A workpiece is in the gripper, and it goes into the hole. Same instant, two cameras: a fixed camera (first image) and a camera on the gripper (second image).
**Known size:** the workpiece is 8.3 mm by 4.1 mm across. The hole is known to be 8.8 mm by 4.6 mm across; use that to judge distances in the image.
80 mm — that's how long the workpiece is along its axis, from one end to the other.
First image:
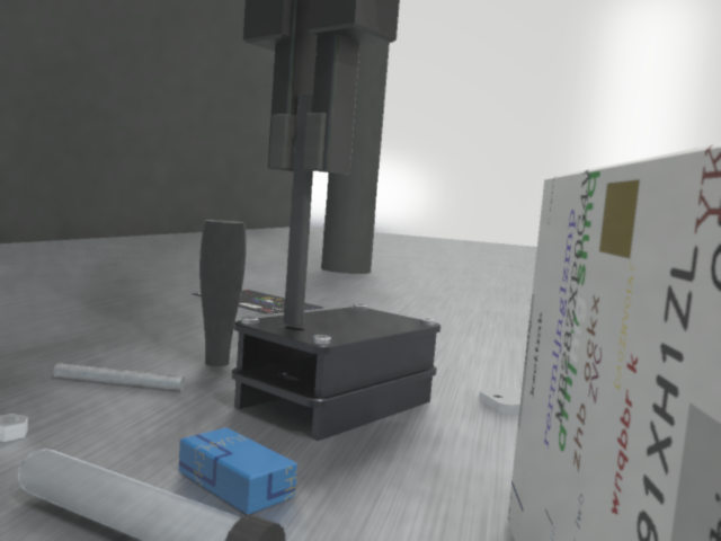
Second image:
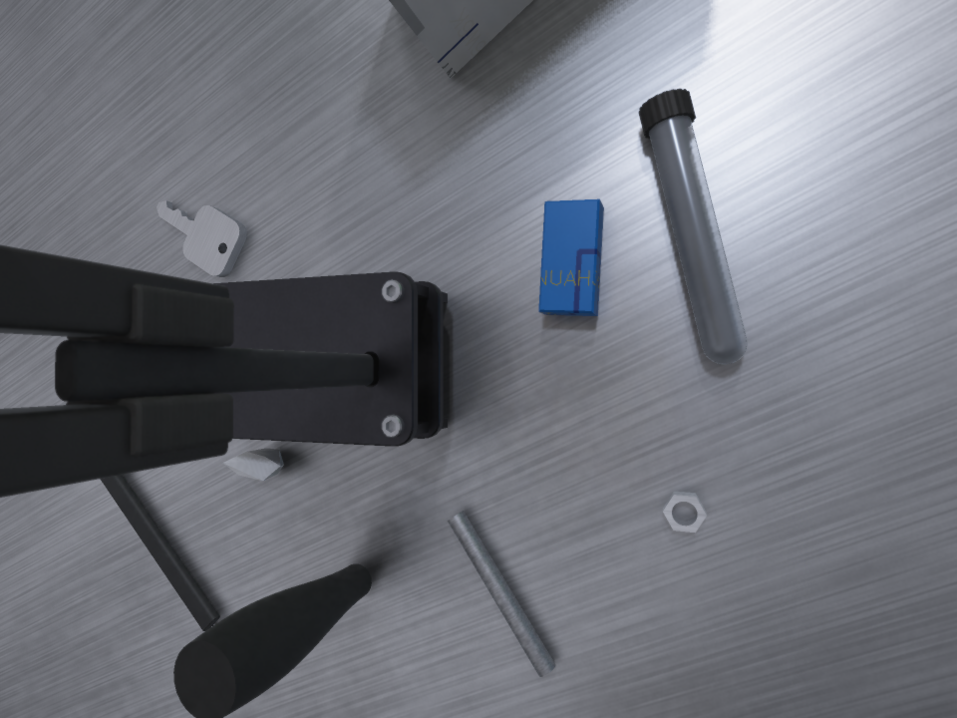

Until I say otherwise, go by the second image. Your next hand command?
It's lined up and straight, so push it straight in.
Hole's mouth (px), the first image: (293, 328)
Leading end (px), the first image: (293, 323)
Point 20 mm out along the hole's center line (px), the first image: (296, 272)
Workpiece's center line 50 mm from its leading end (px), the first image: (302, 182)
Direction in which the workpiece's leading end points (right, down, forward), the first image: [-0.08, 0.99, 0.11]
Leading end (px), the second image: (367, 369)
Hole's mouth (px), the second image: (370, 369)
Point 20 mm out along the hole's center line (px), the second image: (327, 369)
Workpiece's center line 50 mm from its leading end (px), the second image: (227, 370)
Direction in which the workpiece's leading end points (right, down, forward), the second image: [0.33, 0.02, 0.94]
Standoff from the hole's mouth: 1.6 mm
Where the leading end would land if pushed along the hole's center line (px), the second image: (370, 369)
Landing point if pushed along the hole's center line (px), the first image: (292, 328)
